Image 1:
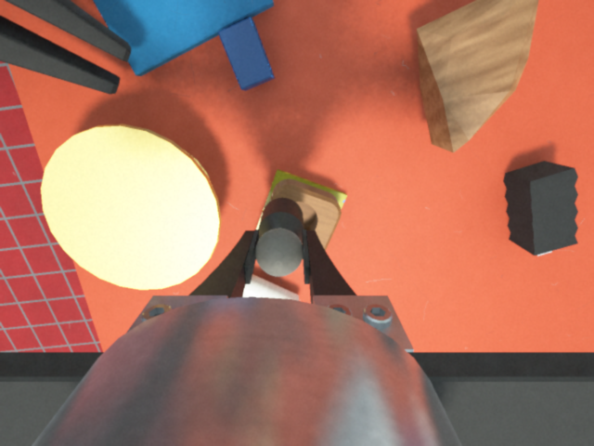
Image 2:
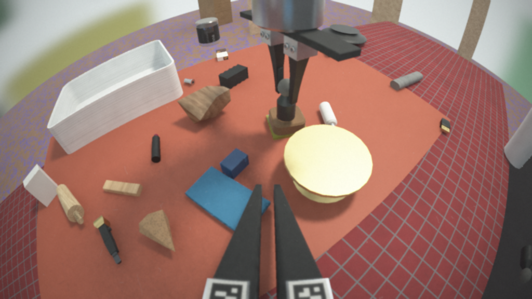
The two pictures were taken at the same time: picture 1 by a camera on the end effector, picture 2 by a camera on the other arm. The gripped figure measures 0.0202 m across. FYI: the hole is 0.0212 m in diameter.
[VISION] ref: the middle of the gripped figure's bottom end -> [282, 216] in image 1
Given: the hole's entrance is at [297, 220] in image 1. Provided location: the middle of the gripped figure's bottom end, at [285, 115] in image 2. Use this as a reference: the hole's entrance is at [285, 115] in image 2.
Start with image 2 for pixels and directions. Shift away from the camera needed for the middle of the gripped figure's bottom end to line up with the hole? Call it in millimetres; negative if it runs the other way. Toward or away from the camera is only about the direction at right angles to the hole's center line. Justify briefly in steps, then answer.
Image 2: leading end at [285, 115], hole at [285, 115]
Image 1: leading end at [282, 216], hole at [297, 220]
Let g be the gap along the axis, d the offset away from image 2's camera, and s the offset to the right in image 2
s ≈ 0.3 mm
In image 2 it looks 0.0 mm out along the axis: 0.77 g + 0.64 d = 0.0
In image 1 it looks -7.3 mm across the axis (right is positive): 0.77 d - 0.64 s = -7.3
Solving: g = 7.7 mm, d = -9.2 mm
Answer: 9.2
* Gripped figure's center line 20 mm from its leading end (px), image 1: [281, 233]
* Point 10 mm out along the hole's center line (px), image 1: [298, 228]
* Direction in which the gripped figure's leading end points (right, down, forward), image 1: [0.00, -0.36, 0.93]
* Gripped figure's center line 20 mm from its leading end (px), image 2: [286, 101]
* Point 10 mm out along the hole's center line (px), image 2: [285, 109]
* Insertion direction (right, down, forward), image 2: [0.03, 0.66, 0.75]
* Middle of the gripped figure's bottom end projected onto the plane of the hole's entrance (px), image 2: [285, 121]
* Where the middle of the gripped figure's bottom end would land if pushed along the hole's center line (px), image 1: [283, 211]

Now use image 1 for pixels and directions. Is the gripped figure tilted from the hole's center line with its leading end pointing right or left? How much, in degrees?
0°
